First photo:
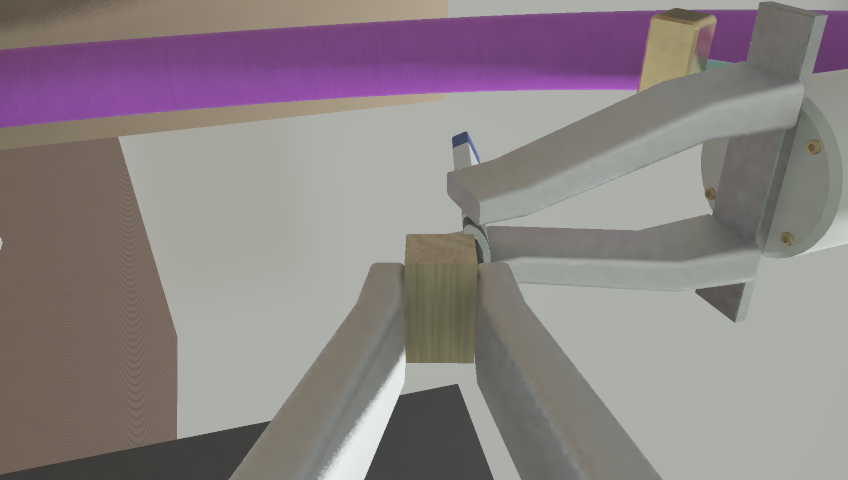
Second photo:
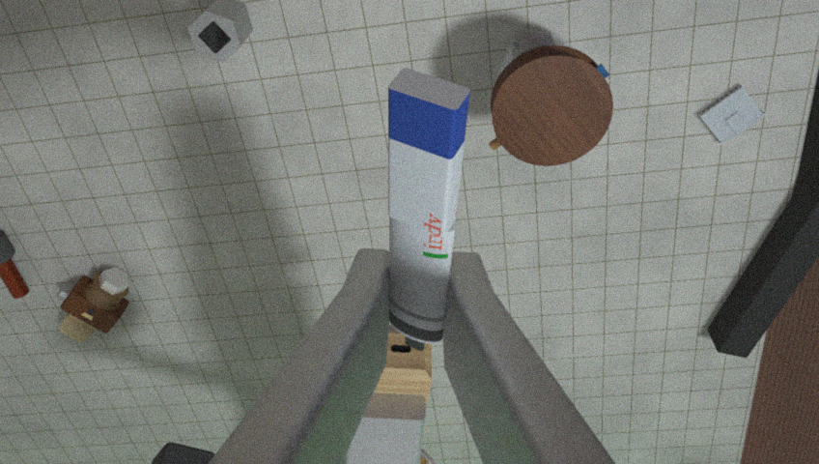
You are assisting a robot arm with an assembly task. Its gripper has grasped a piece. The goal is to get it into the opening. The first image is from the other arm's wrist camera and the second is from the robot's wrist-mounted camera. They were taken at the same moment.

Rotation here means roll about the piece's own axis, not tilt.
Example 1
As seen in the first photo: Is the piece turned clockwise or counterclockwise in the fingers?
counterclockwise

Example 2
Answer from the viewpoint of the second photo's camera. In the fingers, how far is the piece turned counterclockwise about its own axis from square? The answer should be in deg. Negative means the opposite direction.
-25
